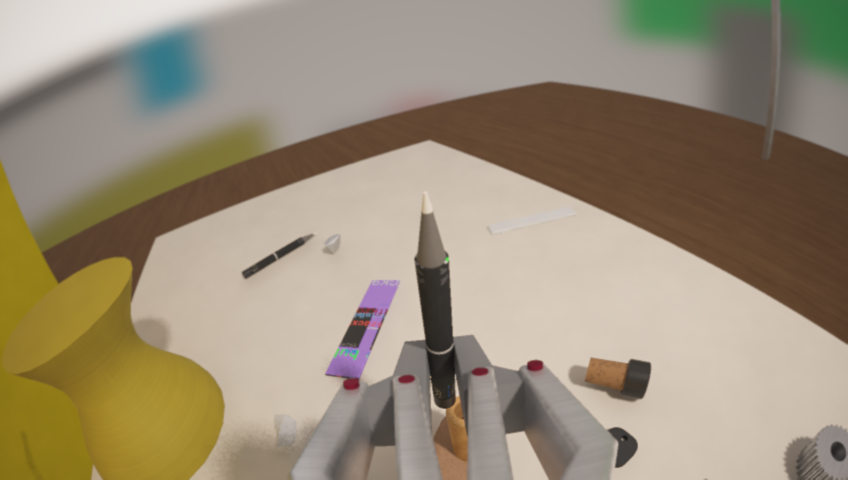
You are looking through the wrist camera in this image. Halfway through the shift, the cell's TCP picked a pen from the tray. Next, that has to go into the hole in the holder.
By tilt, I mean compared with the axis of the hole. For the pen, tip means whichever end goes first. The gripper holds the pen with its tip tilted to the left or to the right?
The tip is tilted to the left.
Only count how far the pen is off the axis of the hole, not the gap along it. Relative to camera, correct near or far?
Far
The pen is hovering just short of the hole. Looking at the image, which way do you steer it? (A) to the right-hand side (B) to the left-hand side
A
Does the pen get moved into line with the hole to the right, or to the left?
right
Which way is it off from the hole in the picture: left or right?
Left
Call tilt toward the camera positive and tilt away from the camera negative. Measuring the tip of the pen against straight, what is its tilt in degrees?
-7°
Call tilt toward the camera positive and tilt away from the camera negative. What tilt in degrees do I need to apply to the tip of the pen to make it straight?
+7°
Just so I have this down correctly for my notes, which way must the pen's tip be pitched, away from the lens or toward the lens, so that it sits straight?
Toward
